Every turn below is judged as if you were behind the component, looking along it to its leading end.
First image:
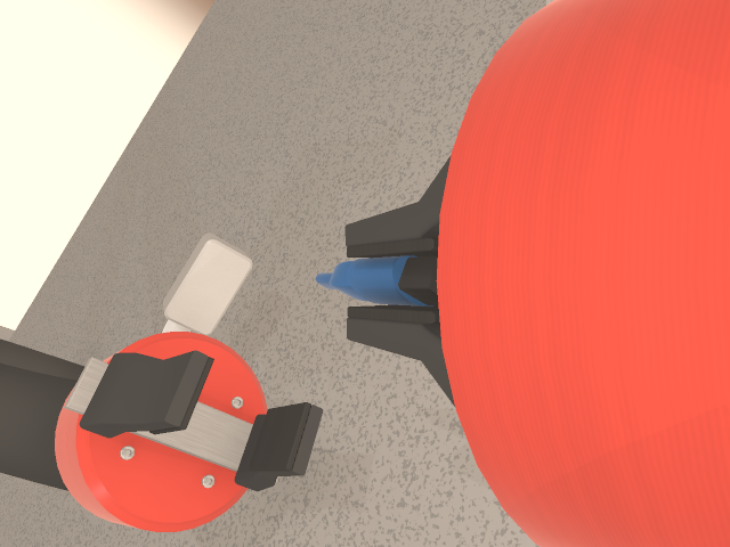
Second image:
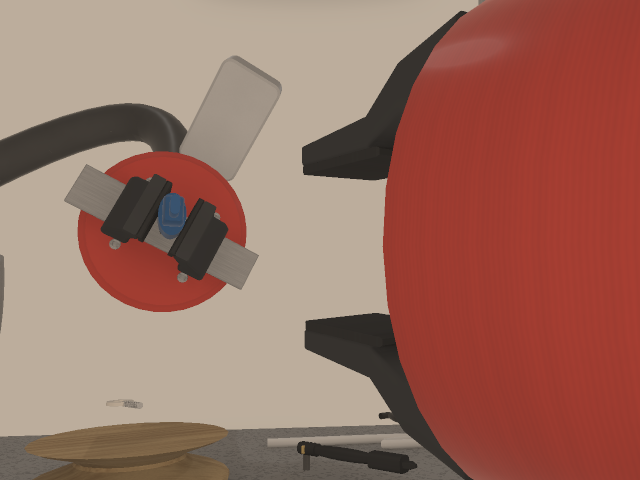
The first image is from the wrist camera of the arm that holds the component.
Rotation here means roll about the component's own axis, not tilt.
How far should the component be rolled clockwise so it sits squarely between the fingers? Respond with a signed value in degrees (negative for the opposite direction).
-25
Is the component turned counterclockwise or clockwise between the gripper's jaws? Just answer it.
Clockwise
